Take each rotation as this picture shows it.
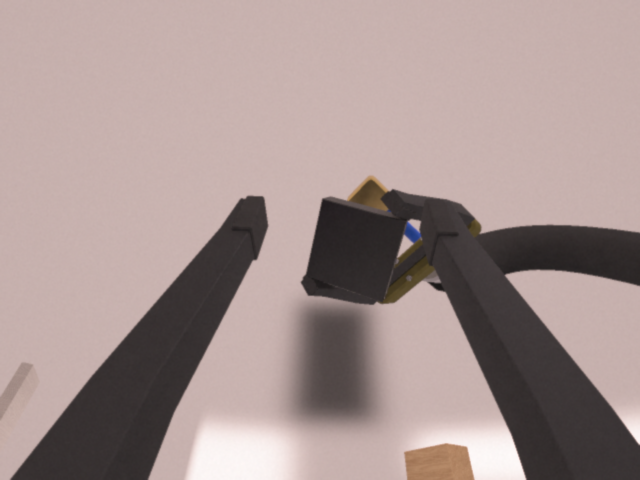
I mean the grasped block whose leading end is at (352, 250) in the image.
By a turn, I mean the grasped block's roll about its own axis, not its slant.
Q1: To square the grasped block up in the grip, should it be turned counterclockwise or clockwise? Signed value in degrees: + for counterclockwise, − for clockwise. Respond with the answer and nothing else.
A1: -30
